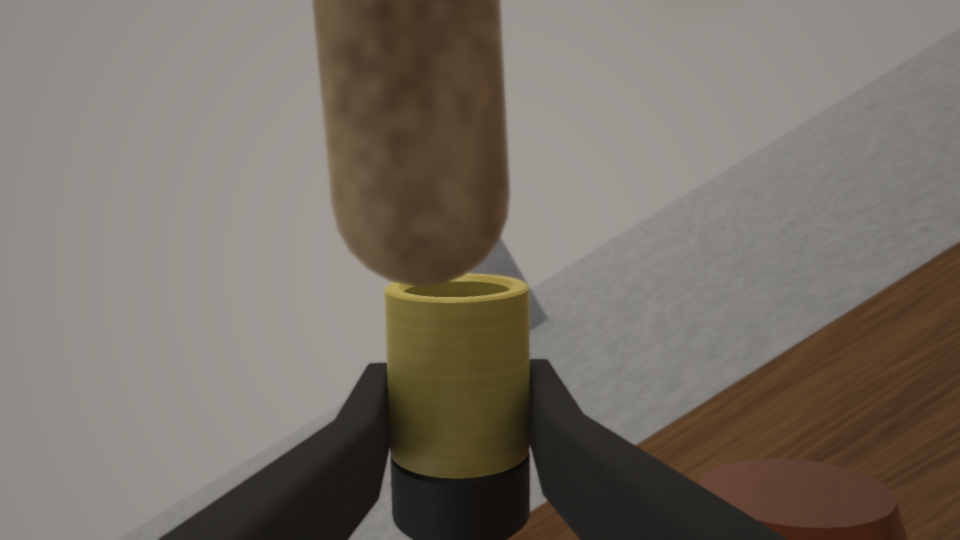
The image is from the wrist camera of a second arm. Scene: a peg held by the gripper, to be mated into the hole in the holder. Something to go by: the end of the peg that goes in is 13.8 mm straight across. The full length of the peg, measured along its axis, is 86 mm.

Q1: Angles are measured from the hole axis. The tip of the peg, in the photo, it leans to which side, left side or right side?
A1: right

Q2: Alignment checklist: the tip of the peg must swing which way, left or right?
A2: left

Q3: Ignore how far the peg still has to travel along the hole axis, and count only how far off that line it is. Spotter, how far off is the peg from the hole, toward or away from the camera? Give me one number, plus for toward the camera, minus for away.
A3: +60 mm

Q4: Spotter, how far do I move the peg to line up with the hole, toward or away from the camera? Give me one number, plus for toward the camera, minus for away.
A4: -60 mm

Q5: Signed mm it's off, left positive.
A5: 3 mm

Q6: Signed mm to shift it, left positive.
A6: -3 mm

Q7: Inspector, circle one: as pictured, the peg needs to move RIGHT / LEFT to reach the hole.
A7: Right
